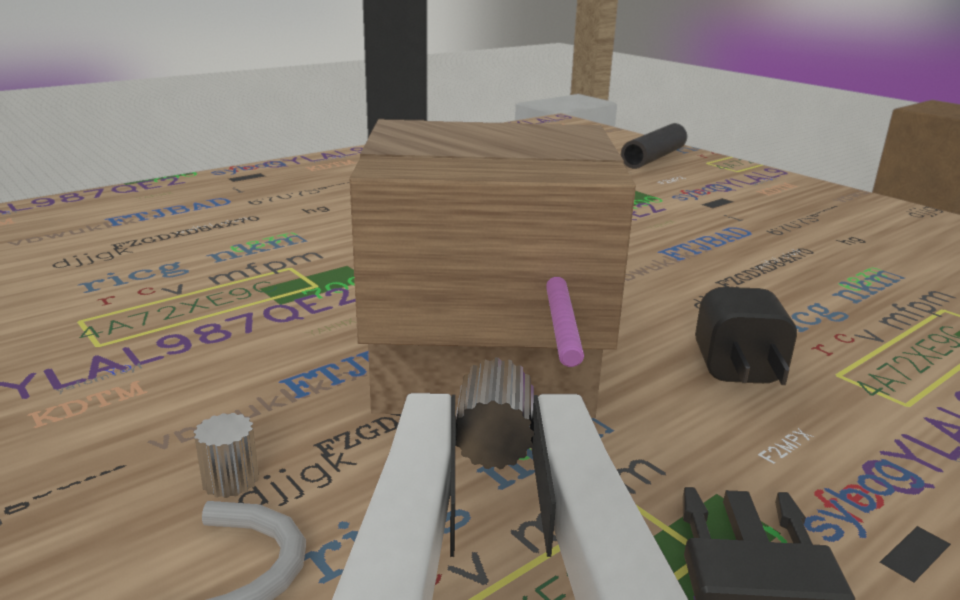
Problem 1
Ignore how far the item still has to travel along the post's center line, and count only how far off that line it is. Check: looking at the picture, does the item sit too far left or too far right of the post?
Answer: Too far left
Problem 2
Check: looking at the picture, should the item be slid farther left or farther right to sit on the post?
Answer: Farther right
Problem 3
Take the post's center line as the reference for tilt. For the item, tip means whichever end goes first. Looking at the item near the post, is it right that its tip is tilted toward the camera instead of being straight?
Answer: No
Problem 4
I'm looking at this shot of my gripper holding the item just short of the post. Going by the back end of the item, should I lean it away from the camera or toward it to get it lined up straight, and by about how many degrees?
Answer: Away from the camera, 3°
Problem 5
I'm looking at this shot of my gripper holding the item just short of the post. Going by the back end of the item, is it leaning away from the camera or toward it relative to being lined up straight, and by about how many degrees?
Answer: Toward the camera, 3°
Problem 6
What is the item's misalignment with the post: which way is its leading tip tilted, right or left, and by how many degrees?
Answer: Right, 3 degrees
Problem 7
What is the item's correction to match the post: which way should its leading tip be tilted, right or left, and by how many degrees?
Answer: Left, 3 degrees
